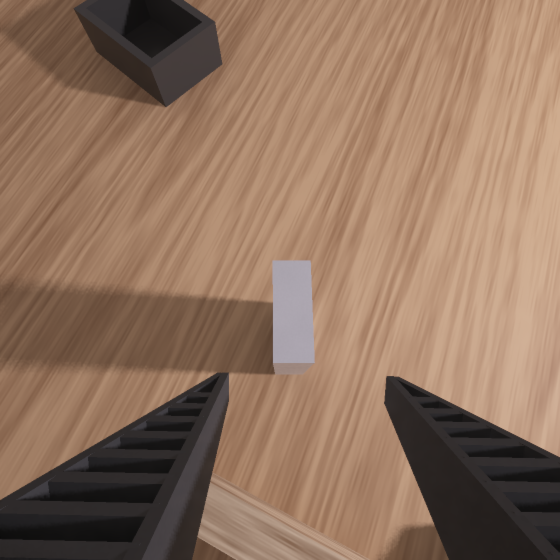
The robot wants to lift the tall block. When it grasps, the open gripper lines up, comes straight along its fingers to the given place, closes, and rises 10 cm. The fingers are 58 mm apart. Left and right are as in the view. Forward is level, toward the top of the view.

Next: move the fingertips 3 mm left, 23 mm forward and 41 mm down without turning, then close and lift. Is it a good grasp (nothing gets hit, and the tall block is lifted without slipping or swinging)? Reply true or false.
true
